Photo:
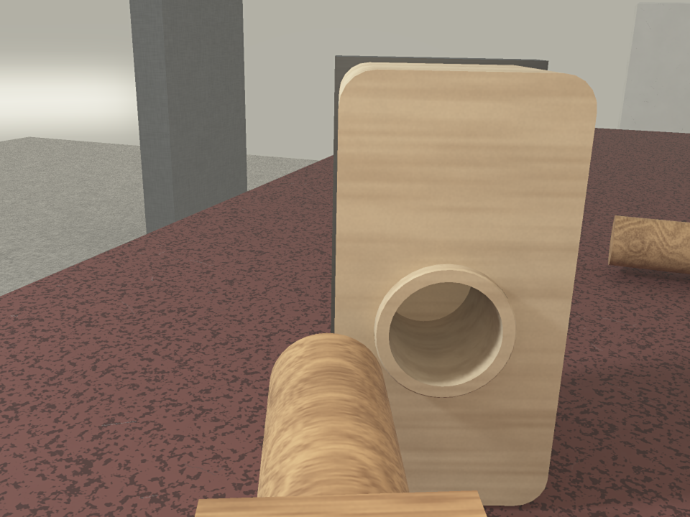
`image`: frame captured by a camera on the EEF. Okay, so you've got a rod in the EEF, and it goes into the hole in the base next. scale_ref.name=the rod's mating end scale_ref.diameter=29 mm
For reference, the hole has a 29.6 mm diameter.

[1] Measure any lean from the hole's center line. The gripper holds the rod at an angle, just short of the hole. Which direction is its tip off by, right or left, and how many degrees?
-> Left, 3 degrees
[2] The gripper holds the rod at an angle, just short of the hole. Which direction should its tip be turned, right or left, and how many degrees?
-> Right, 3 degrees
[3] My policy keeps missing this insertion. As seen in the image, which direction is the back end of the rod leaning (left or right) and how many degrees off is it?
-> Right, 3 degrees
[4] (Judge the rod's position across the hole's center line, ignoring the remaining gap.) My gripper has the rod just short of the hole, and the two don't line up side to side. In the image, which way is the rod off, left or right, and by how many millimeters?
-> Left, 32 mm
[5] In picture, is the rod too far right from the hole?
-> No
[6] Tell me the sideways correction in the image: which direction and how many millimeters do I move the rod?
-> Right, 32 mm
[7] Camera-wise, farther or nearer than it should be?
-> Farther
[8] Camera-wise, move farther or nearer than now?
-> Nearer
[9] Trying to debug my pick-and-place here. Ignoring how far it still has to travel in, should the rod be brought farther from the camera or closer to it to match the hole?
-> Closer
